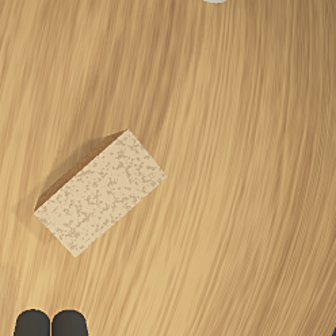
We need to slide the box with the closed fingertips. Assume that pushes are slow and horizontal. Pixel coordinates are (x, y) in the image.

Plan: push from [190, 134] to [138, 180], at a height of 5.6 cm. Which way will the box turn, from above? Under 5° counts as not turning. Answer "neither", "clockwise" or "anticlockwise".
clockwise
